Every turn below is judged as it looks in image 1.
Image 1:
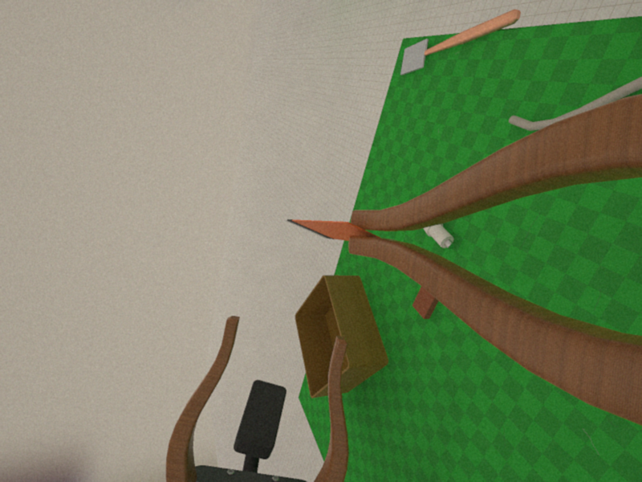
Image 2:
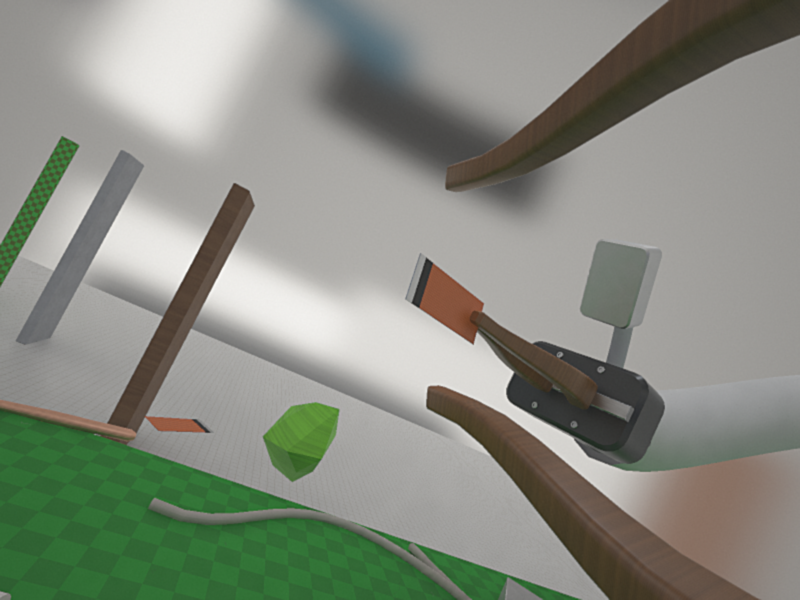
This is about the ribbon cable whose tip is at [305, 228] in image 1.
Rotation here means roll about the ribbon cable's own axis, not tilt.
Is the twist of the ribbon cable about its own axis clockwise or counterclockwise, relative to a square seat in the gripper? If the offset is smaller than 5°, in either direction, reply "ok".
Clockwise
